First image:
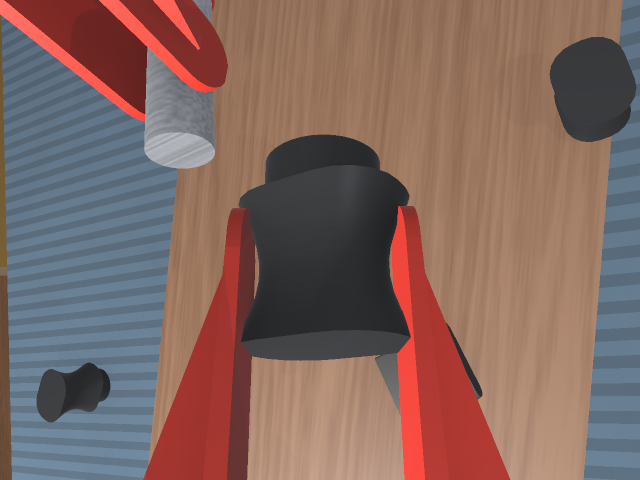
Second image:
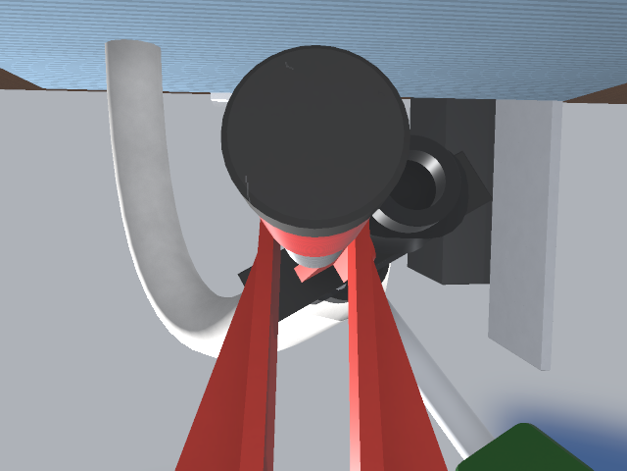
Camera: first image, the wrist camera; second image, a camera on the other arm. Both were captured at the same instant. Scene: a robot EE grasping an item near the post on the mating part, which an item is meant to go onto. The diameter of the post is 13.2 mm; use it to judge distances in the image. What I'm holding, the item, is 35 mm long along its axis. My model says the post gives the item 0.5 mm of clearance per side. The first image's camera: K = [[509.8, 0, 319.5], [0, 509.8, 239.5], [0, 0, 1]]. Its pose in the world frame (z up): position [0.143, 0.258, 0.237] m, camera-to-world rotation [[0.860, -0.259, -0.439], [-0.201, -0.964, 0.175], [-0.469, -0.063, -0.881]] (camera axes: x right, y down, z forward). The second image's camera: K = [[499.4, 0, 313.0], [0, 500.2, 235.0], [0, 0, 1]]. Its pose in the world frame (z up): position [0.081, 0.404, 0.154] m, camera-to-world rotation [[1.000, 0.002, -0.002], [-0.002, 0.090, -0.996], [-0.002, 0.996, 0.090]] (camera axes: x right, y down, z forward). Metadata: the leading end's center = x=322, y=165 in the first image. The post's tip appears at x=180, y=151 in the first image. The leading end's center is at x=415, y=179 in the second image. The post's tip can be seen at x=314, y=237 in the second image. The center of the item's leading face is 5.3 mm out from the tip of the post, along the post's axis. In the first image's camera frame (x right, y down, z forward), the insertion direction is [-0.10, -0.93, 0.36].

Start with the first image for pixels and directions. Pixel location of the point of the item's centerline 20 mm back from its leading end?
x=323, y=264

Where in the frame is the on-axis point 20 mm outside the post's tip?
x=180, y=248

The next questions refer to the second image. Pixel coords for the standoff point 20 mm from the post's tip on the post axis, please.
x=314, y=247

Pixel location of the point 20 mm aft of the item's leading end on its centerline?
x=394, y=200

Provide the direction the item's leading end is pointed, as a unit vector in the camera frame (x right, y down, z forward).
[0.07, -0.17, -0.98]

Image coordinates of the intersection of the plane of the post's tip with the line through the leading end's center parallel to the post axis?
x=420, y=174

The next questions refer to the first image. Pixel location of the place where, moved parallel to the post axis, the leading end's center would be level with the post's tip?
x=319, y=141

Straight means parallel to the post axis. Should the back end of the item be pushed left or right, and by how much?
Right, 5°

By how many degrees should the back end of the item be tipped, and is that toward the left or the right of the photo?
5°, toward the right.

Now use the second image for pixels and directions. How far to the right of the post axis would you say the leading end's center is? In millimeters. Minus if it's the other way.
23.2

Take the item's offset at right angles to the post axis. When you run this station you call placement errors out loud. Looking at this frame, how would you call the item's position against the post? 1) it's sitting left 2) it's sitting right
2

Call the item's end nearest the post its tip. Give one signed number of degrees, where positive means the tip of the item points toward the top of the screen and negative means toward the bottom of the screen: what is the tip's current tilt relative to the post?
3

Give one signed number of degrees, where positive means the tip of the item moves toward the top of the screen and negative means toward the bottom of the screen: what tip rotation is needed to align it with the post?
-3
